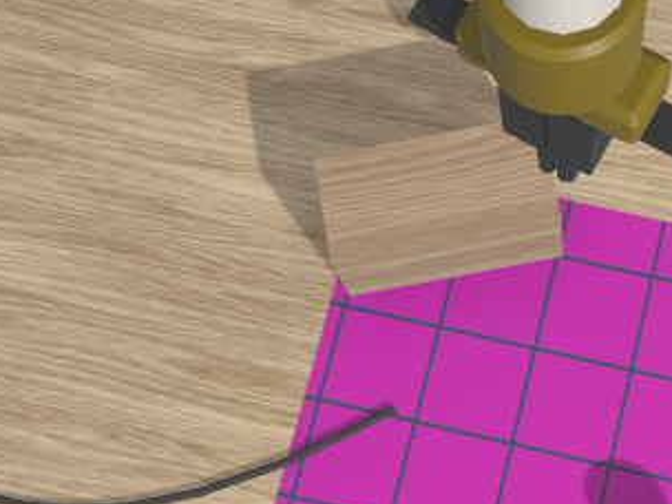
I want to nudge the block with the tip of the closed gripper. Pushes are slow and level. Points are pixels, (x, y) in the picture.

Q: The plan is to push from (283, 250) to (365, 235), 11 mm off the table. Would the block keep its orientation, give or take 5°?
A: Yes
